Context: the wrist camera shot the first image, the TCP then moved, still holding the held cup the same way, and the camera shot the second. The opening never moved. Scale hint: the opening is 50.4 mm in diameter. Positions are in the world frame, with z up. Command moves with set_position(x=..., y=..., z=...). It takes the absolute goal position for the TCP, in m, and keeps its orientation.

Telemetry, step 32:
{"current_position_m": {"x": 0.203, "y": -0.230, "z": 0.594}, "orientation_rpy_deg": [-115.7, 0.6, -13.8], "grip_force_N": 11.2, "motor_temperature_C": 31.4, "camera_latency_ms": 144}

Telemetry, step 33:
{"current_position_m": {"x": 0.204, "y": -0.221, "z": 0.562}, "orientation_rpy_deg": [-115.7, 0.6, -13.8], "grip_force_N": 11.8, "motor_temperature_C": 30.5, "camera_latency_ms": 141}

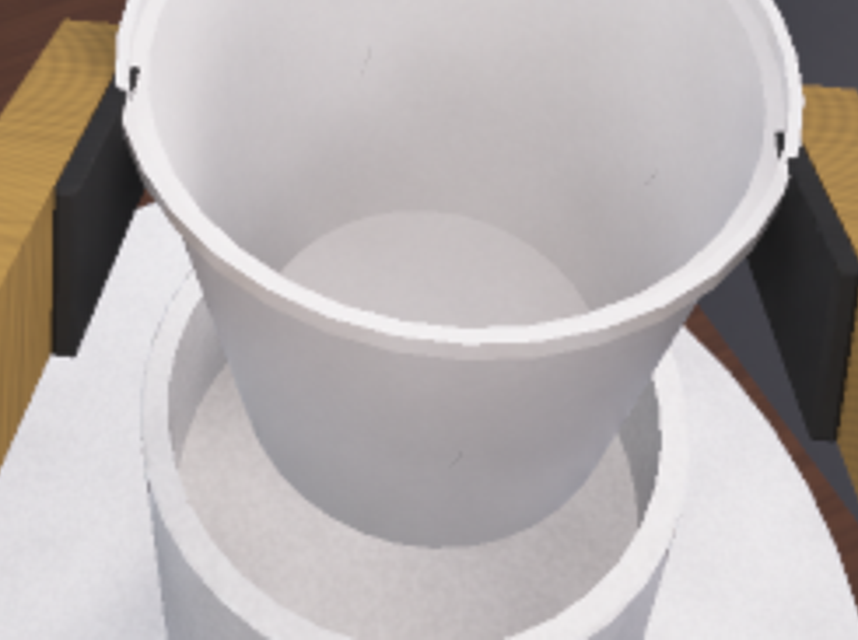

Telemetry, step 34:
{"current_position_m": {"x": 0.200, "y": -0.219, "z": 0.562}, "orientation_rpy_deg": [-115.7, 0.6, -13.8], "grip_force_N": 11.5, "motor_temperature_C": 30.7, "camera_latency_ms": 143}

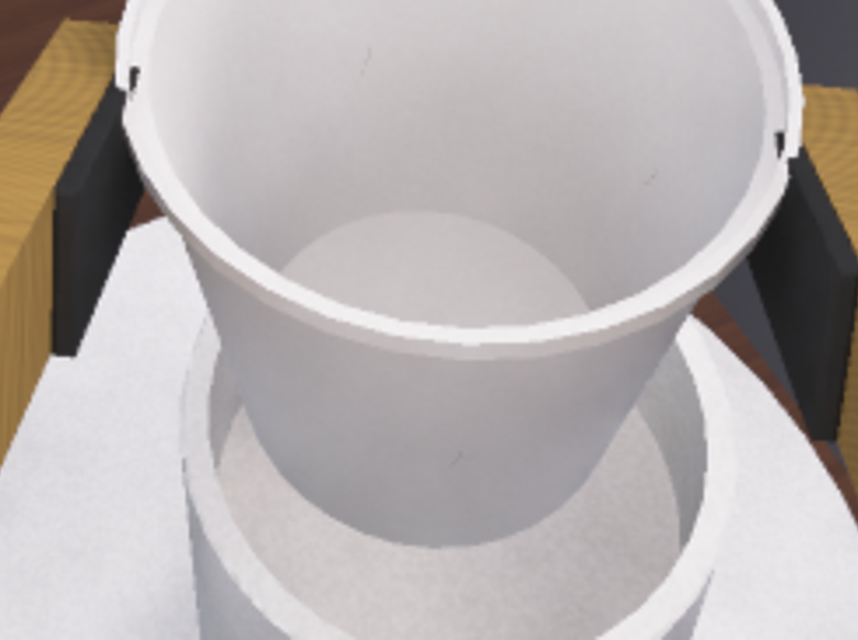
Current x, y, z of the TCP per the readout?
{"x": 0.200, "y": -0.219, "z": 0.562}
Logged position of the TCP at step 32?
{"x": 0.203, "y": -0.230, "z": 0.594}
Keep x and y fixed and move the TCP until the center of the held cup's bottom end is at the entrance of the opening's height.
set_position(x=0.200, y=-0.219, z=0.557)
